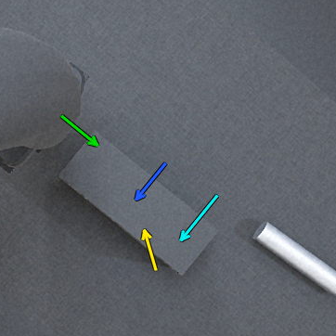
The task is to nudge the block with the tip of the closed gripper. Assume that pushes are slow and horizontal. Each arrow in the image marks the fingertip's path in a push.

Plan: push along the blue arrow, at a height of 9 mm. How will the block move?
It slides along with almost no turn.
